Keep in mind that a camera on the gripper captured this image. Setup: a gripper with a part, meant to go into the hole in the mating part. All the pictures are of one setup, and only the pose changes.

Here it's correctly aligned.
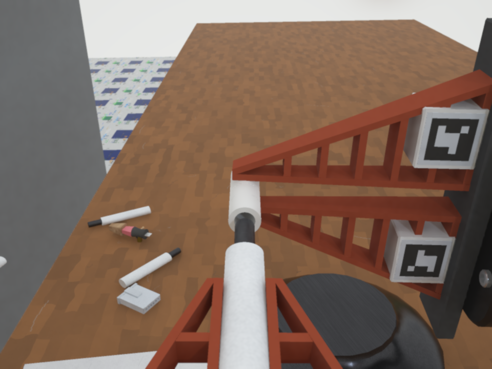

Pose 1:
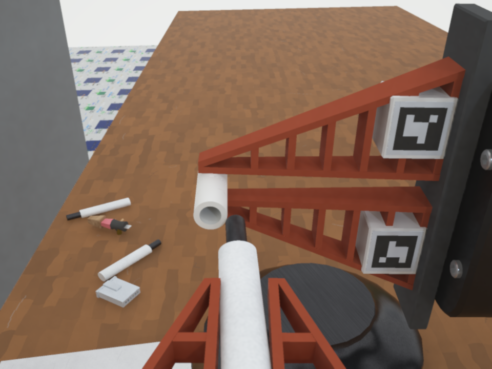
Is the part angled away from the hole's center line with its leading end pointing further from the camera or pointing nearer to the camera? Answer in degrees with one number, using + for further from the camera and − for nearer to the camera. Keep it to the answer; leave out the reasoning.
-1

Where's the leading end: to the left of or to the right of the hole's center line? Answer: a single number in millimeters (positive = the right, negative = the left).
6.5
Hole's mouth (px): (210, 215)

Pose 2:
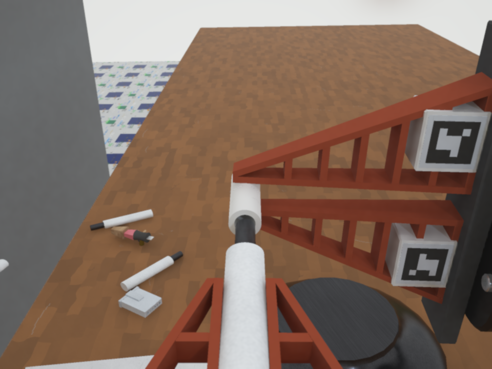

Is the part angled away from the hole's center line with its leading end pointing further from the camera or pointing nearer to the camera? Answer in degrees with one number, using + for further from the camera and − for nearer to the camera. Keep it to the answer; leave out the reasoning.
0

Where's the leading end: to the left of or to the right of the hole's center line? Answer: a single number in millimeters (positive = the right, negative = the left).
0.1
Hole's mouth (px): (244, 223)

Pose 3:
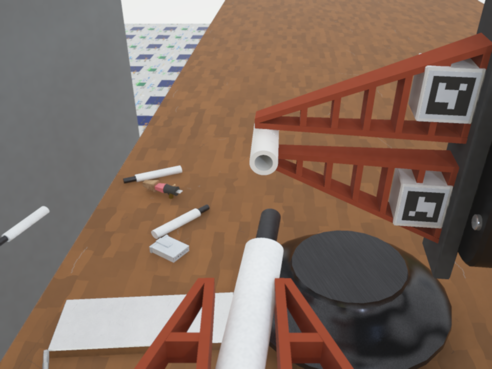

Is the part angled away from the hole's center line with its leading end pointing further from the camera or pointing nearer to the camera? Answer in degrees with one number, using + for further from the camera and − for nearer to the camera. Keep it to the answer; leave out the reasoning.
-5

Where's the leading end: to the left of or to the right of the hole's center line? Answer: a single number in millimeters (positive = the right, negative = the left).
2.9
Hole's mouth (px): (263, 162)
